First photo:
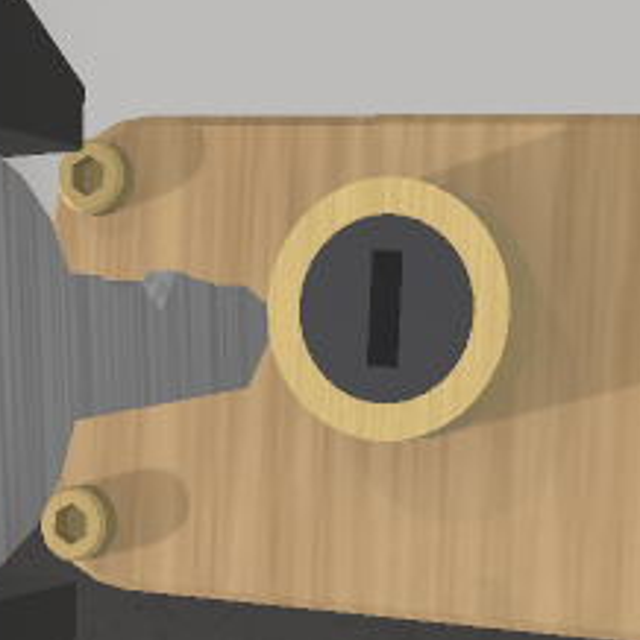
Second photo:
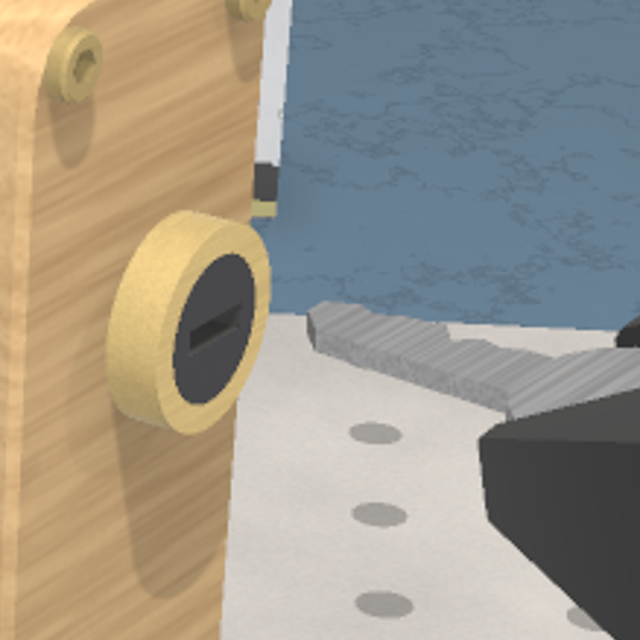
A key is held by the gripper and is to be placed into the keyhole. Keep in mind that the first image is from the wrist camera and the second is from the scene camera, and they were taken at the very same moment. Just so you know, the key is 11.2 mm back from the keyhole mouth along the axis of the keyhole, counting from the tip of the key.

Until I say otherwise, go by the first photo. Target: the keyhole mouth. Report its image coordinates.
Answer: x=385, y=308

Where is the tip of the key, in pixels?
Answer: x=254, y=323

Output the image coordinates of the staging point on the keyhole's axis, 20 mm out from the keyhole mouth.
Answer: x=251, y=296

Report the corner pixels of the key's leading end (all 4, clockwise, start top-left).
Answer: x=240, y=305, x=267, y=305, x=268, y=341, x=241, y=341

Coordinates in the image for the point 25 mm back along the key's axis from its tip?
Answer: x=24, y=349

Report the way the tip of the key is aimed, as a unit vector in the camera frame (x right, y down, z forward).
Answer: [0.32, -0.06, 0.95]

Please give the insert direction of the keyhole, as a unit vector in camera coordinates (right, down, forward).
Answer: [0.32, 0.02, 0.95]

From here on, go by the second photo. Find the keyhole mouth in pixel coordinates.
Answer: x=214, y=329

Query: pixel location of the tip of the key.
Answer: x=315, y=316

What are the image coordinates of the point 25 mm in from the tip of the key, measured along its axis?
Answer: x=557, y=393

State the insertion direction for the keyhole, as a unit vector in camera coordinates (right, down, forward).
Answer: [-0.79, -0.29, 0.54]

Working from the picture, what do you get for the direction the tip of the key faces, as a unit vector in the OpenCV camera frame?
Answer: [-0.73, -0.33, 0.60]

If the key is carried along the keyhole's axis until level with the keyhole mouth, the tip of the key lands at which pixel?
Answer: x=208, y=287

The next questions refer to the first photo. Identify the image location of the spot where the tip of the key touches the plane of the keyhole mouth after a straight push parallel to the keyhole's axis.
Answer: x=328, y=327

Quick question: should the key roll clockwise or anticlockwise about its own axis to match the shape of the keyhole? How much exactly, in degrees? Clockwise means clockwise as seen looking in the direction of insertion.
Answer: Clockwise, 2°

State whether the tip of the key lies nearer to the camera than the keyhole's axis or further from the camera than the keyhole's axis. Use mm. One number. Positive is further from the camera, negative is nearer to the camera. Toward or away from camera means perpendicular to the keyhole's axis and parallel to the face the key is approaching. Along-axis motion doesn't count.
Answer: 4.6

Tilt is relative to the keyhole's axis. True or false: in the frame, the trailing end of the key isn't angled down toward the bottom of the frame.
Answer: False
